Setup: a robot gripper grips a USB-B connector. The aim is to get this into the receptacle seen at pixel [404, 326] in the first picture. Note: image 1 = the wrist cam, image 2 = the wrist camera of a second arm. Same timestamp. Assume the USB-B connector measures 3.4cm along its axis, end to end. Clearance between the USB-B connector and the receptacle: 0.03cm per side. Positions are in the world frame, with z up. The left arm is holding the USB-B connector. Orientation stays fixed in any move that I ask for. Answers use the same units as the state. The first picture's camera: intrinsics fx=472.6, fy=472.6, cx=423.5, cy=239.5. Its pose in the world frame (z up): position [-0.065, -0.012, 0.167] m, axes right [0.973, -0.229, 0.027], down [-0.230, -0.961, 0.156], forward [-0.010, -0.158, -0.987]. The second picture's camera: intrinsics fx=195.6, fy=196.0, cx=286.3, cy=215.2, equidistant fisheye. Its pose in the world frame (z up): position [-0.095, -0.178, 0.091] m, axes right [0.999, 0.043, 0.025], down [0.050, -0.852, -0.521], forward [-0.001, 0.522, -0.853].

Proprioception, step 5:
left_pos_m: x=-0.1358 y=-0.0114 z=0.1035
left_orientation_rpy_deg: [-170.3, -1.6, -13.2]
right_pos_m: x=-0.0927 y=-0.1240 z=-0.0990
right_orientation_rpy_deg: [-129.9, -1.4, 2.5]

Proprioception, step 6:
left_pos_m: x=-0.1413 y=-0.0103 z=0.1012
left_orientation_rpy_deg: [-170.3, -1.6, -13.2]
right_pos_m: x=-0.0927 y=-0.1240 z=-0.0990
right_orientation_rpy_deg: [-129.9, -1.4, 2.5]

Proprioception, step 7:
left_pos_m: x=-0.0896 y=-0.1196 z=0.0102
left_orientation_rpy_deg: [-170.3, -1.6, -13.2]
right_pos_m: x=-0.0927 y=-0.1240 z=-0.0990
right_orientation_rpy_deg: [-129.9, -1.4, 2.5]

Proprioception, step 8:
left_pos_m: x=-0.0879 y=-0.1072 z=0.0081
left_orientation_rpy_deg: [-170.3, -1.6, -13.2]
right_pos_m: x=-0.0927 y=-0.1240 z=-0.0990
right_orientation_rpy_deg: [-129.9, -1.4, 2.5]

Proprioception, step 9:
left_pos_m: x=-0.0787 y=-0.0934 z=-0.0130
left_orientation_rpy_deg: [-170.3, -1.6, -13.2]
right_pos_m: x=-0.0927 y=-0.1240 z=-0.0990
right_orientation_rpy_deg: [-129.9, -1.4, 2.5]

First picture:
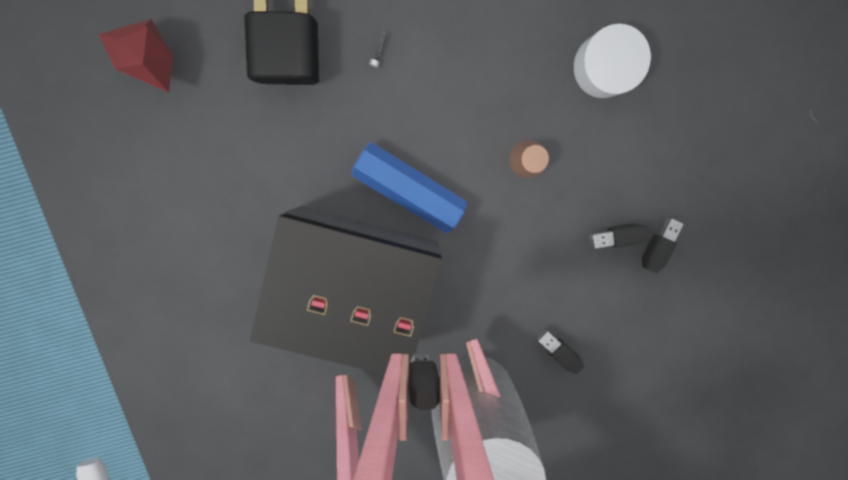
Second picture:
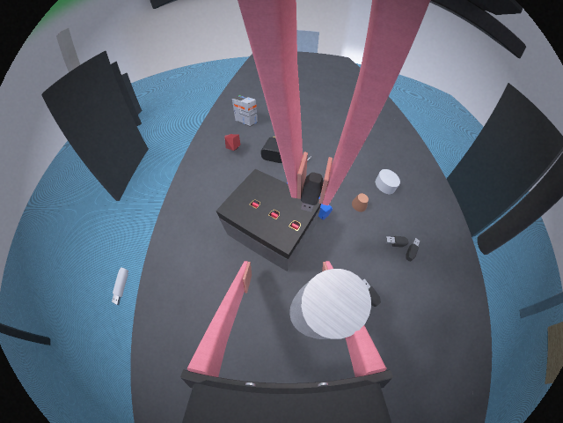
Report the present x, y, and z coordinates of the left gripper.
x=-0.0787 y=-0.0934 z=-0.0130
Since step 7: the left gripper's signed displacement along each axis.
x=0.0109 y=0.0262 z=-0.0232
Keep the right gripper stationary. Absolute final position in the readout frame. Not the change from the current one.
x=-0.0927 y=-0.1240 z=-0.0990
